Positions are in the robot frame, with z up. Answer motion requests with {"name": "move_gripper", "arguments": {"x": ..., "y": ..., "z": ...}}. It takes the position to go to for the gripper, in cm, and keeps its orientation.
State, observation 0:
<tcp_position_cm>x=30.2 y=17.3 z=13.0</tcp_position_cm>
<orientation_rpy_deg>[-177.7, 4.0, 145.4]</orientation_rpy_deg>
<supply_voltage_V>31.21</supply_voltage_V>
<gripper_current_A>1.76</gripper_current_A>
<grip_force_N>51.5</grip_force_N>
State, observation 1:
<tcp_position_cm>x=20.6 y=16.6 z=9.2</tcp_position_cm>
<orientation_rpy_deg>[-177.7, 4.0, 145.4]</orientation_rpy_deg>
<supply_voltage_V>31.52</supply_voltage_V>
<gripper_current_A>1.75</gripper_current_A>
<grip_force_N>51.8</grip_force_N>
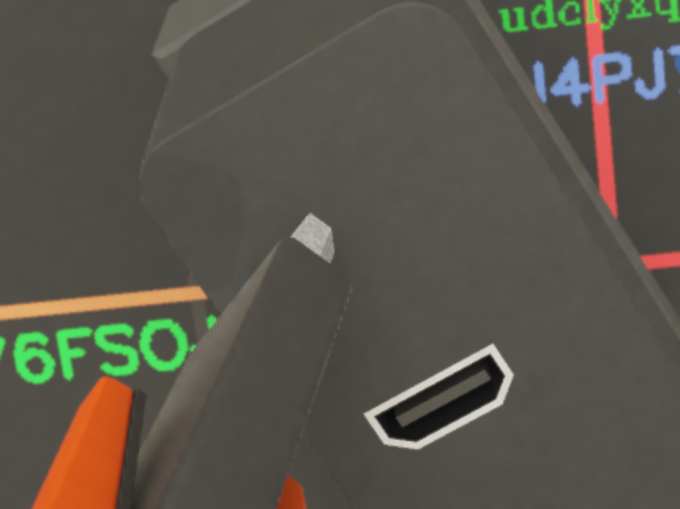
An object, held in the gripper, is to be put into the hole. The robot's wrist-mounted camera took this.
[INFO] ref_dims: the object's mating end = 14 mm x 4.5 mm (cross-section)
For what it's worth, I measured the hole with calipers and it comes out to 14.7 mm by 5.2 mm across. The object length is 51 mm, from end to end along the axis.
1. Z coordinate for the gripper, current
9.2
